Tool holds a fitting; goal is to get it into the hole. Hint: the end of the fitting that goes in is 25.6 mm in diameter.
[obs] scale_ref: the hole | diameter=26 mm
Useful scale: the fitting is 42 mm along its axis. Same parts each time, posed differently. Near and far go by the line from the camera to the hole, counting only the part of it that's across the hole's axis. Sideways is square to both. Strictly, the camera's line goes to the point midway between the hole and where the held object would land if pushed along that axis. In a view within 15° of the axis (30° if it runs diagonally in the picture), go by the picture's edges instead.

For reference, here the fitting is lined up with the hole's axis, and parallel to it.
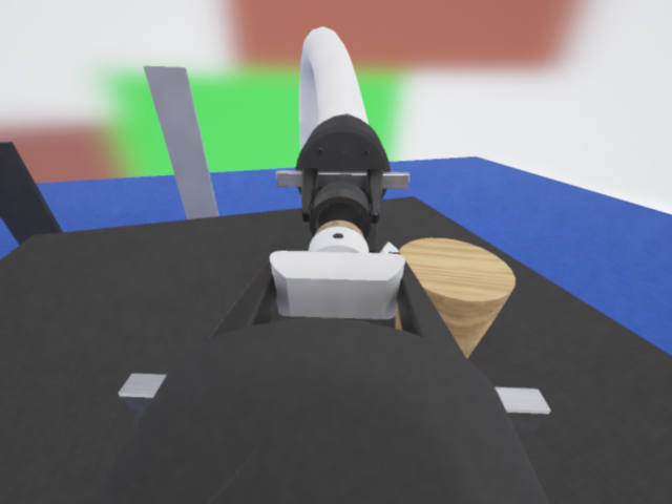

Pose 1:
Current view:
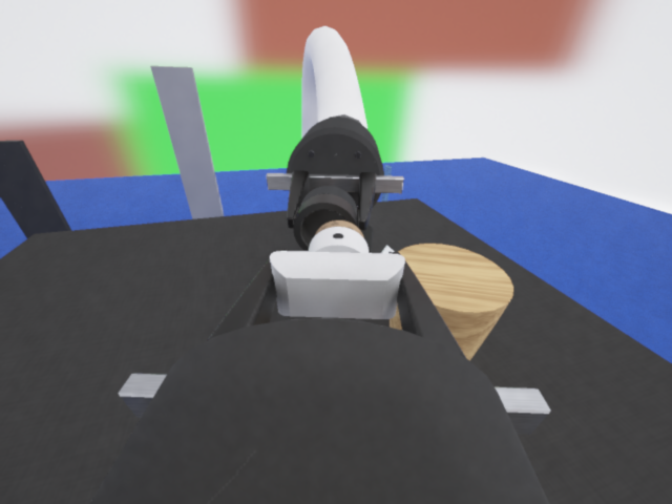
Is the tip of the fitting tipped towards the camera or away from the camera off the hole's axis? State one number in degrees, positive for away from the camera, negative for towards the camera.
0
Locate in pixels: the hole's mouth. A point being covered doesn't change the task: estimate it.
(325, 232)

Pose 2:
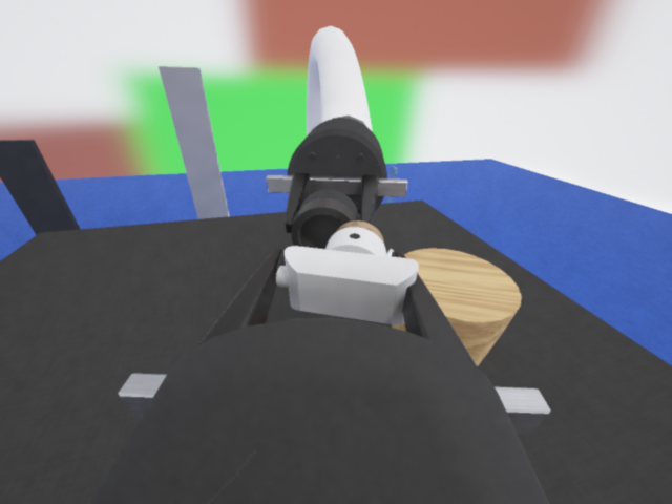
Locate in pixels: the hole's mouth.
(324, 238)

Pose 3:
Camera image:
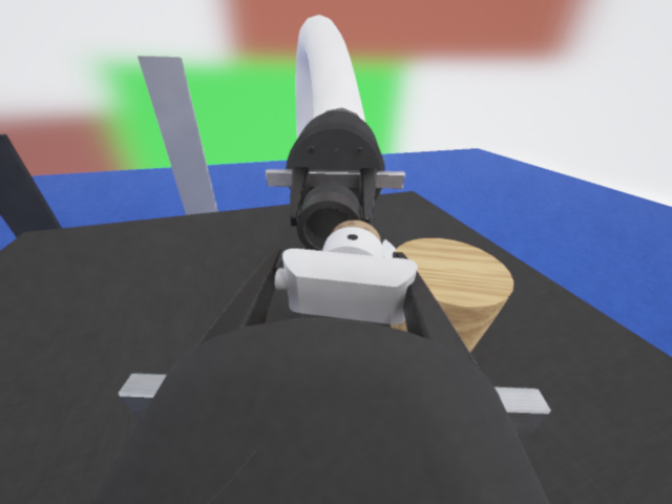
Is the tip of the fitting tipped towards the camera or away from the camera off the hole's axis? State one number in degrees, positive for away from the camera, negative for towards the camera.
0
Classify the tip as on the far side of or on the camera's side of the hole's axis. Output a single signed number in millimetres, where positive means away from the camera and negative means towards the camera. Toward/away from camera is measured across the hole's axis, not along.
0.5
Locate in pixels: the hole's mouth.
(329, 230)

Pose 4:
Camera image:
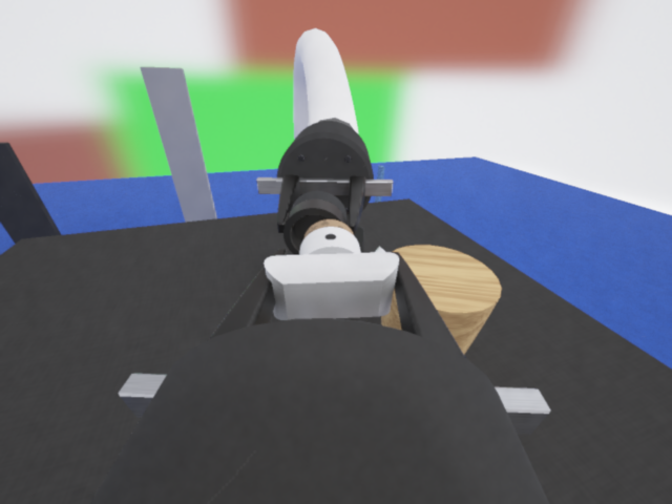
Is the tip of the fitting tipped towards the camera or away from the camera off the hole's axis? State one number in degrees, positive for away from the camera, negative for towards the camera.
-2
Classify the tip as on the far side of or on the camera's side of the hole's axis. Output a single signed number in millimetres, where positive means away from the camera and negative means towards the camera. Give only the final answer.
-4.9
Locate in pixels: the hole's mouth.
(314, 237)

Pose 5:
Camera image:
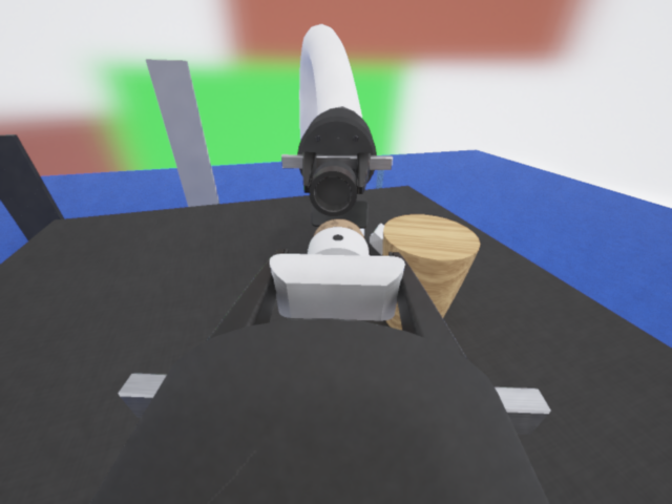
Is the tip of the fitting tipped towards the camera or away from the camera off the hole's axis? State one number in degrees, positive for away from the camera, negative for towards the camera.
-3
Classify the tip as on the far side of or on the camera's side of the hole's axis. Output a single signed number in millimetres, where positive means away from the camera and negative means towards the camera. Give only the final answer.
-4.7
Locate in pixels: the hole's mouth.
(333, 194)

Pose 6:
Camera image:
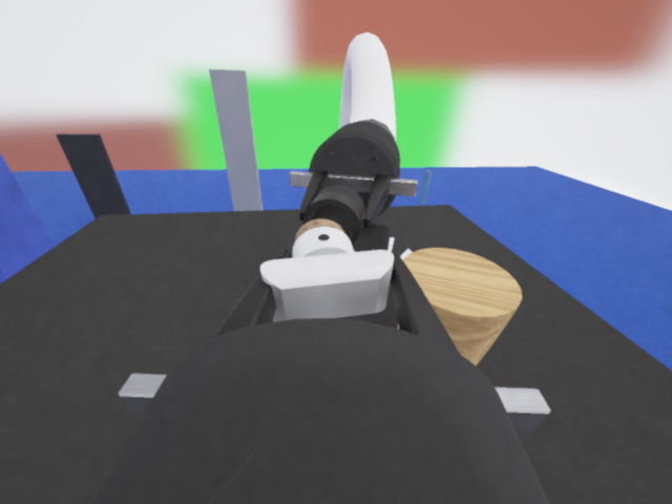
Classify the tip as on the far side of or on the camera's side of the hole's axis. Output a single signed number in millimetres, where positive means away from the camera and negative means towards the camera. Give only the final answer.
-5.1
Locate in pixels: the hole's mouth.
(331, 226)

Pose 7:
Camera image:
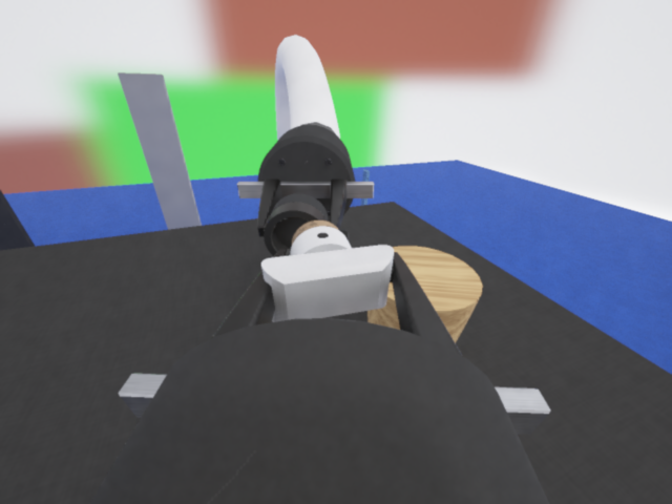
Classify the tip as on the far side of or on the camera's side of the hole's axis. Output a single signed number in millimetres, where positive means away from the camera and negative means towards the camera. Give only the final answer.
-5.8
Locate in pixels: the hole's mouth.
(296, 239)
